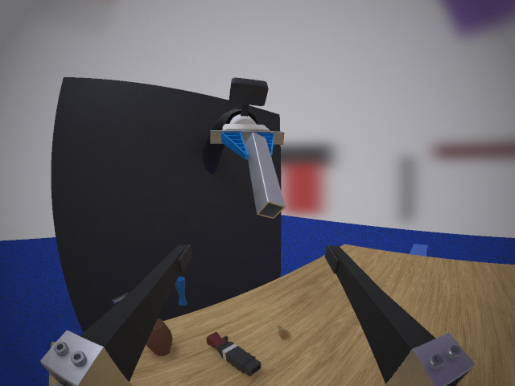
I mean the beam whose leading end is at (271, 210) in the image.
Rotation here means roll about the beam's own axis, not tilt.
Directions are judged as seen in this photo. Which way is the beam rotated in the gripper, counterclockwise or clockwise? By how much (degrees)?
Clockwise, 25 degrees
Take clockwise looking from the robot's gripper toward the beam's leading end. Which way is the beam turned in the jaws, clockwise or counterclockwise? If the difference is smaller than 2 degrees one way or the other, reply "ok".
Counterclockwise
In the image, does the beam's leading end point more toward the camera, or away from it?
Toward
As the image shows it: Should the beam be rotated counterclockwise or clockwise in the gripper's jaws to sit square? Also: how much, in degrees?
Counterclockwise, 25 degrees
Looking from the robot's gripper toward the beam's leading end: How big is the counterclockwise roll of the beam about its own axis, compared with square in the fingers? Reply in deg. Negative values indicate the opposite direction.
25
